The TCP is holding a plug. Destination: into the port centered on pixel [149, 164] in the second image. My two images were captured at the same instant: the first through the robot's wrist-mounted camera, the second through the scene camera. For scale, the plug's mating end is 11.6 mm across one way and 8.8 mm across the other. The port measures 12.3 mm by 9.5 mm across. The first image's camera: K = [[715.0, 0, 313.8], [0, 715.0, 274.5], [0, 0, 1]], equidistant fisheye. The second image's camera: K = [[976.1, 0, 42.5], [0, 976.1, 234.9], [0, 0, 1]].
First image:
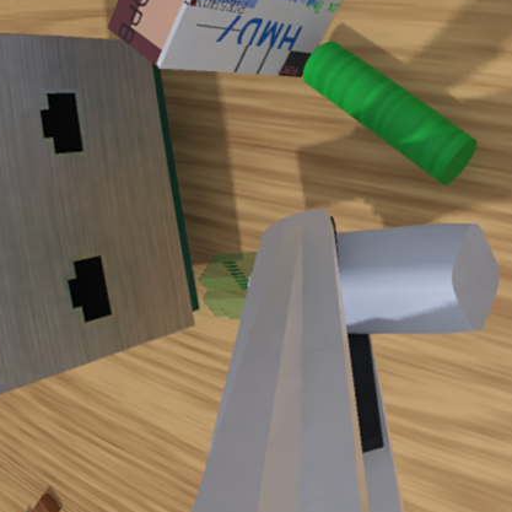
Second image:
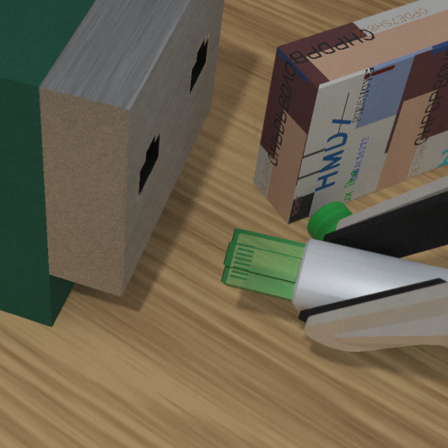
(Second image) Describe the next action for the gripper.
Swing the plug's tail end 3 degrees down in the image and 4 degrees away from the camera, pivoting on its leading end. Roll it 34 degrees clockwise, as seen from its tail end. Shift the plug 14 mm up in the image and 9 mm toward the camera. Then slide it straight in.
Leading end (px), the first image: (222, 287)
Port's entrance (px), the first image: (92, 288)
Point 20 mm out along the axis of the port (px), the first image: (160, 282)
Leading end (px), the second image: (230, 256)
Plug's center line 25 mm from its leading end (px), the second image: (351, 285)
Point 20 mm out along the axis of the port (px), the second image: (244, 189)
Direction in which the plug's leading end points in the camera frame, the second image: [-0.90, -0.22, 0.36]
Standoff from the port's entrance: 20 mm
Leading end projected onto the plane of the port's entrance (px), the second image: (139, 230)
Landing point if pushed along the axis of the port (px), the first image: (153, 292)
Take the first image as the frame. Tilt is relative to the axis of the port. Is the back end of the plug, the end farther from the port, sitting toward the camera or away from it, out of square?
Toward the camera
